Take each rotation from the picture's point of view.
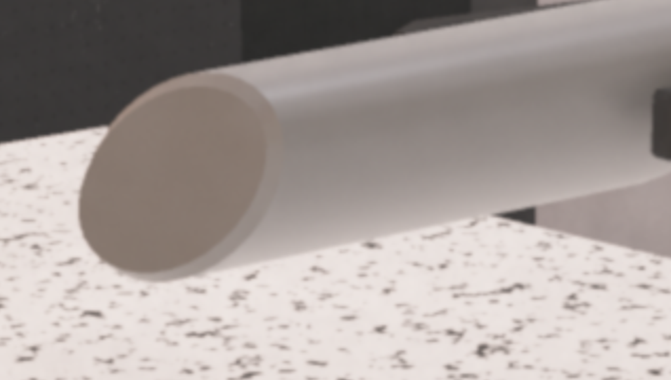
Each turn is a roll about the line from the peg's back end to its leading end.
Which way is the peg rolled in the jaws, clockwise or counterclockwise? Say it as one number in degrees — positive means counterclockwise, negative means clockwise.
23
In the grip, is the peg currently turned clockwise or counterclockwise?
Counterclockwise
